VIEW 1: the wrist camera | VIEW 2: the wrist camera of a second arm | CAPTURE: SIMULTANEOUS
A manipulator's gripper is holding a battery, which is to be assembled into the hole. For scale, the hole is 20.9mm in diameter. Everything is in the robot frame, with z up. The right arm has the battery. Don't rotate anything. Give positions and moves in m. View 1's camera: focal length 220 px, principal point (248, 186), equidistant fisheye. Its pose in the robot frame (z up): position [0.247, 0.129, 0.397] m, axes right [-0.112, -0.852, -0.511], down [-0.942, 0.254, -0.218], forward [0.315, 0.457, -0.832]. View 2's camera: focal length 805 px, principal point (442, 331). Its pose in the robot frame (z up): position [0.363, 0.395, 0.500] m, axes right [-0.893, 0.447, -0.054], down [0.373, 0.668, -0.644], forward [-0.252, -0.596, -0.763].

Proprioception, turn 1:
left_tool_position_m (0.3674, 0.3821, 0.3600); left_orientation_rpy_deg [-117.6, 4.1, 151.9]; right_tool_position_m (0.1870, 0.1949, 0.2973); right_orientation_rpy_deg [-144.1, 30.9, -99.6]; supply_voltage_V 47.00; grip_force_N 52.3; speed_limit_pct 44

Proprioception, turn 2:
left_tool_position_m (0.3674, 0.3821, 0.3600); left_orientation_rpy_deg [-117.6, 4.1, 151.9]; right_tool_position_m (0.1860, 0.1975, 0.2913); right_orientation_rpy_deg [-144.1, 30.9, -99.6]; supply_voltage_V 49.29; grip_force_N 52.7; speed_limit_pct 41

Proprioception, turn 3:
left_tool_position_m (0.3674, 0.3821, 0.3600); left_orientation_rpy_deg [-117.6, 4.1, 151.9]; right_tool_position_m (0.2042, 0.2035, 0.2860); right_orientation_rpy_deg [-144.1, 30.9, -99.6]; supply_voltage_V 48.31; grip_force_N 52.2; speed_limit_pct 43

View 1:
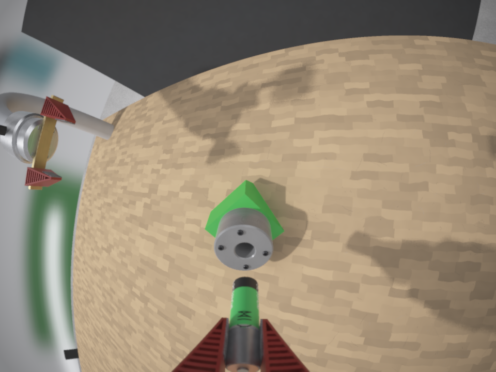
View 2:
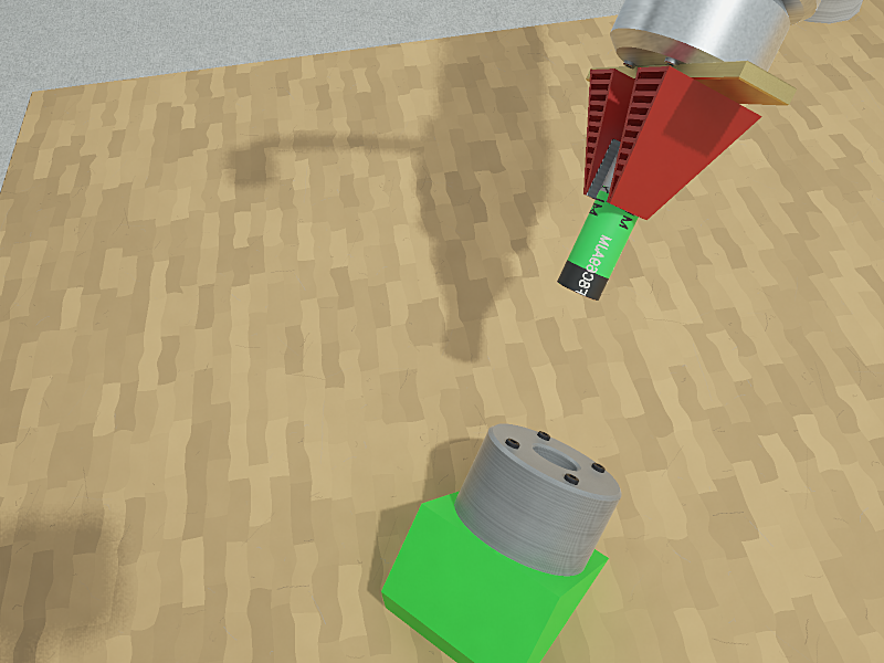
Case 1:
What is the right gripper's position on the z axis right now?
0.2860
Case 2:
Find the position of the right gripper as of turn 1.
(0.1870, 0.1949, 0.2973)
